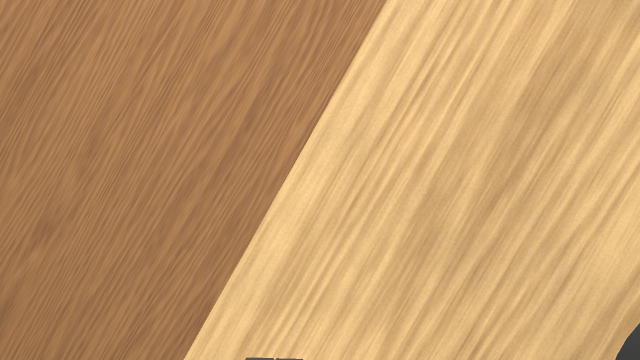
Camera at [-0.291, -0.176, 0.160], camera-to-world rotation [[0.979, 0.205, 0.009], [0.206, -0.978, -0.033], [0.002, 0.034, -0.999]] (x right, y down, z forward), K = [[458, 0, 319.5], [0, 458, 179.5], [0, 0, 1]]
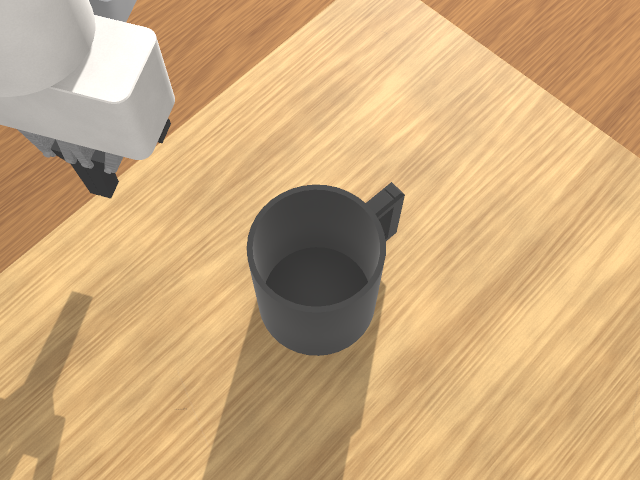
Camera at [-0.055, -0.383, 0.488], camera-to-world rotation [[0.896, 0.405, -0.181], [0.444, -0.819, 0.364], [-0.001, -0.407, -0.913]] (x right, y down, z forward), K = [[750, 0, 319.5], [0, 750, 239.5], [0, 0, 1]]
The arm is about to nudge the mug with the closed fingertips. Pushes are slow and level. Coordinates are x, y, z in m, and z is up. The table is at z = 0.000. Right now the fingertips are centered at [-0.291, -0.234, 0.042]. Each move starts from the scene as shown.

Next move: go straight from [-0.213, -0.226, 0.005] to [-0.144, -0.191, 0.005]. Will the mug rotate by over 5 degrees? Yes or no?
Yes

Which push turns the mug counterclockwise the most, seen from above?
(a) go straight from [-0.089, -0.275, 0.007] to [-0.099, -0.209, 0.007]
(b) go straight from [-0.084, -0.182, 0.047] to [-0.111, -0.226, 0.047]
(a)

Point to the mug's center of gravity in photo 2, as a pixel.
[323, 272]

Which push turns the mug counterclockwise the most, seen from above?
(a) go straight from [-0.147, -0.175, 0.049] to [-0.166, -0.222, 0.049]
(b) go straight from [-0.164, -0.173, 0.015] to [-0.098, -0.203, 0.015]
(a)

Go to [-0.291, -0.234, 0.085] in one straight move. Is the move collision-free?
Yes

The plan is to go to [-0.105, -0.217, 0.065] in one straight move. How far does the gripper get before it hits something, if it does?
About 0.100 m
